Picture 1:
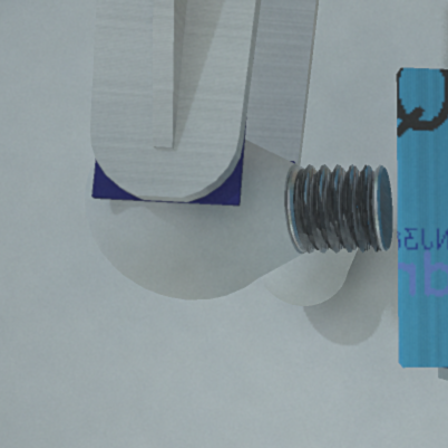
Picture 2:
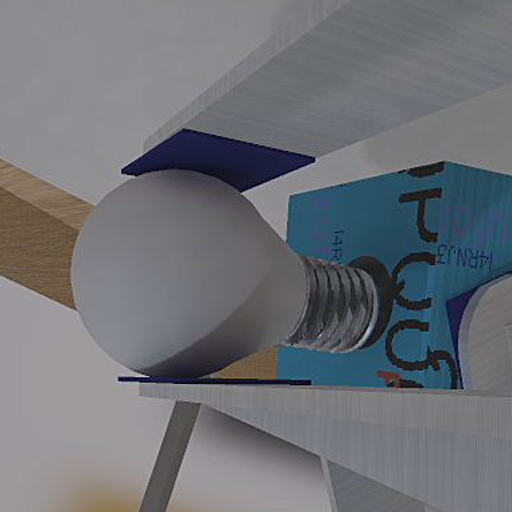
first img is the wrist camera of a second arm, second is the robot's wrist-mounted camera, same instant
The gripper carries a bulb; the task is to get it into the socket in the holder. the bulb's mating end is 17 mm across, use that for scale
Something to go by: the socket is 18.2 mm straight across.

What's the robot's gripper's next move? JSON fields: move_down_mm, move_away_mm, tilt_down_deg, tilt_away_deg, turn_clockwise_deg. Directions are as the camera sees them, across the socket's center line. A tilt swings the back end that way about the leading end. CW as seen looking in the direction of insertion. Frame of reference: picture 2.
{"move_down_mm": -1.9, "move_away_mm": 1.3, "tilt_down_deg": 5, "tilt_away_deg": 0, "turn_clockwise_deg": 0}
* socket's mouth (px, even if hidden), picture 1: (403, 217)
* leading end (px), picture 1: (386, 208)
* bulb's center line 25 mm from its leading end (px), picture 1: (258, 210)
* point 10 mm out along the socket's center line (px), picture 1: (352, 216)
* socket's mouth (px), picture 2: (360, 302)
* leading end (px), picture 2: (351, 311)
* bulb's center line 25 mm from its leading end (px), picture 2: (240, 289)
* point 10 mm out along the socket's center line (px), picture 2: (319, 299)
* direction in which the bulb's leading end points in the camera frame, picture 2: [0.88, 0.11, 0.46]
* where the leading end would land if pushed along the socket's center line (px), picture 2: (363, 312)
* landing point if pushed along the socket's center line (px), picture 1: (403, 208)
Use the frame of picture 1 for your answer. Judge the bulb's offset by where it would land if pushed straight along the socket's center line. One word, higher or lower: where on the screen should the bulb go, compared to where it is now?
lower
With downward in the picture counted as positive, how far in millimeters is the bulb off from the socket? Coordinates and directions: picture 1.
-1.6 mm
